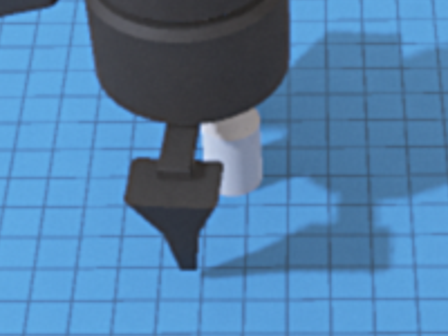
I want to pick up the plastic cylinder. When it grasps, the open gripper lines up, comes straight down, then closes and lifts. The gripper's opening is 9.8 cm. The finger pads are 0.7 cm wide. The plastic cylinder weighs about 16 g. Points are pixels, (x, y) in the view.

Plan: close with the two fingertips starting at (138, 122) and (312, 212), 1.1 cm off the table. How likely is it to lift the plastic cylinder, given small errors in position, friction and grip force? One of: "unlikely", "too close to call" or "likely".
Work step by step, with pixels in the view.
Way in: clear.
The fingers overlap it by 2.4 cm from their tips.
Width at the pads: 2.4 cm
Once gripped, the pads press on it about 5° from head-on.
Weight: about 16 g
Center of mass: (232, 148), 0.6 cm horizontally from the middle of where it's gripped
The pads can hold that.
Answer: likely
